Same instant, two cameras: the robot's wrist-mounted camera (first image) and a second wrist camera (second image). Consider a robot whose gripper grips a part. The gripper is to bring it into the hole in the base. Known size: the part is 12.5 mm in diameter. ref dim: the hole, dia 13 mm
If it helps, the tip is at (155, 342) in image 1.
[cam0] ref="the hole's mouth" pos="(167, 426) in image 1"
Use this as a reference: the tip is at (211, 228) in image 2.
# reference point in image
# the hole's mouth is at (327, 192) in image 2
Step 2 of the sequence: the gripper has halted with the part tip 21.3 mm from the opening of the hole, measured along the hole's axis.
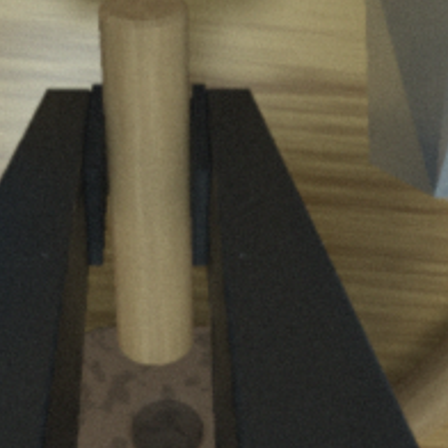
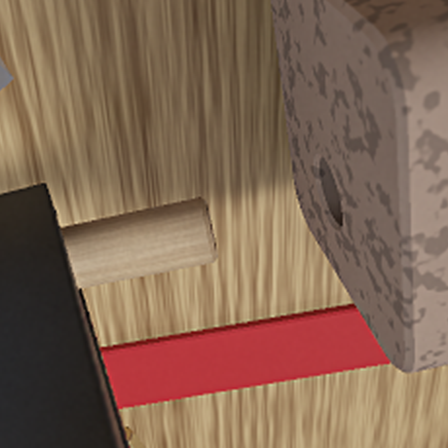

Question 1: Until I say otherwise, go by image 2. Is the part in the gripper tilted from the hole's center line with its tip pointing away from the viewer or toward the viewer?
Toward
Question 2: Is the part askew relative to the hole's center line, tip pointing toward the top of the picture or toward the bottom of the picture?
Down
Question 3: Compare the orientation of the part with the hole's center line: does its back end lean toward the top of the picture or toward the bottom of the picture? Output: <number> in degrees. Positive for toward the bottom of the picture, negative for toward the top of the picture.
-3
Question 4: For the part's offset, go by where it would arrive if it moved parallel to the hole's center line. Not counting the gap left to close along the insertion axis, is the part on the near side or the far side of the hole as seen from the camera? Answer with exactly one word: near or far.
far
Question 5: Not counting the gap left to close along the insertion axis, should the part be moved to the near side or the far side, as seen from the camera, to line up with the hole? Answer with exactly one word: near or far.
near
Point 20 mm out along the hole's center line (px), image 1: (167, 352)
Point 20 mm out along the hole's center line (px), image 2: (218, 221)
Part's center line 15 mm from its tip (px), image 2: (133, 244)
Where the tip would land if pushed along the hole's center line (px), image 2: (326, 198)
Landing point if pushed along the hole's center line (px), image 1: (156, 421)
